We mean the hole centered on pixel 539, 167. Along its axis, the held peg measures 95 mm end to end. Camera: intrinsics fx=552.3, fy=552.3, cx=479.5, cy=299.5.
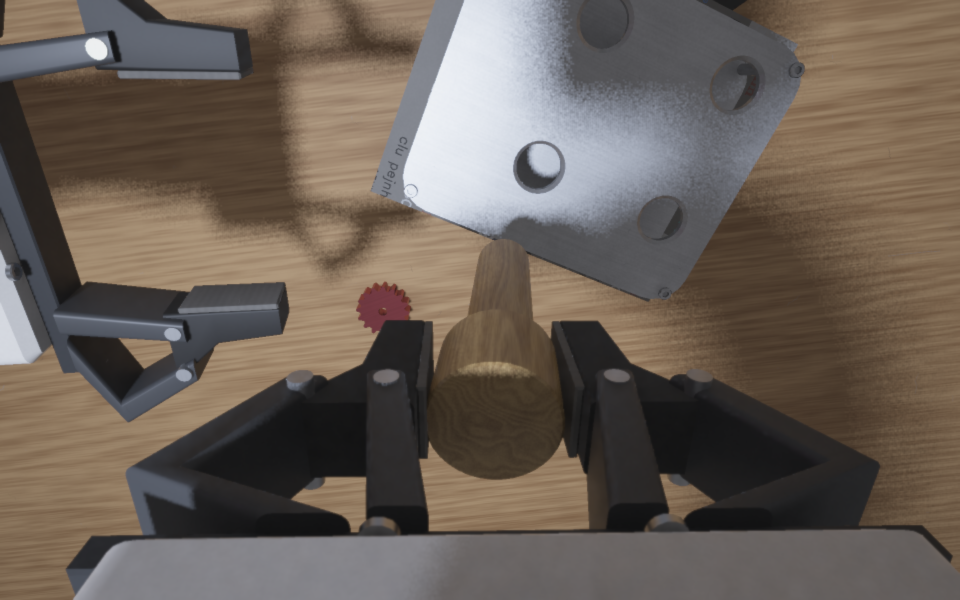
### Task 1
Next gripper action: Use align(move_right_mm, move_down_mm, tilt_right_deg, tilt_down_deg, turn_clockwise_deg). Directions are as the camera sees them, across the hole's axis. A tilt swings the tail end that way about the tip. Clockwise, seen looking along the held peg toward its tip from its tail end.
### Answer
align(16.3, -24.7, 4, 0, 0)

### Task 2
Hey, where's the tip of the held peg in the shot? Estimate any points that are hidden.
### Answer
[503, 261]

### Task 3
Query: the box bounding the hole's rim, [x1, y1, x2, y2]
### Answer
[516, 144, 561, 190]

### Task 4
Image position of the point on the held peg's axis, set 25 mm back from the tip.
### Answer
[501, 288]

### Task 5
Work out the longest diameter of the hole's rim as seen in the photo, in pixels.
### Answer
47

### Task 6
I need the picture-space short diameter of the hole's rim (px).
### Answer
44

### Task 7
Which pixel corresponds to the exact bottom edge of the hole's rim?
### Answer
[538, 190]

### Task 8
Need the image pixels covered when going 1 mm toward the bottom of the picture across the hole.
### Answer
2.5

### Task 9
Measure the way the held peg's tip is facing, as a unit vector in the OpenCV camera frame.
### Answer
[0.06, -0.39, 0.92]

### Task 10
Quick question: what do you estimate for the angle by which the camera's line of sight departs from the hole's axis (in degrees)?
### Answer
12

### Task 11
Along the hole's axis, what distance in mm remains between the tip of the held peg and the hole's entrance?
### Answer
Unclear from nearly end-on: probably 25 to 49 mm. A look from the side would settle it.

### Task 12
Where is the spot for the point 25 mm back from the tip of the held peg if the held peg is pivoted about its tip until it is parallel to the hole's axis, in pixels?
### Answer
[508, 288]

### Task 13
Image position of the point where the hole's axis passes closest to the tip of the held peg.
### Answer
[554, 190]

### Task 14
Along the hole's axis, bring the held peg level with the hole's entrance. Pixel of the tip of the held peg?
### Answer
[497, 227]
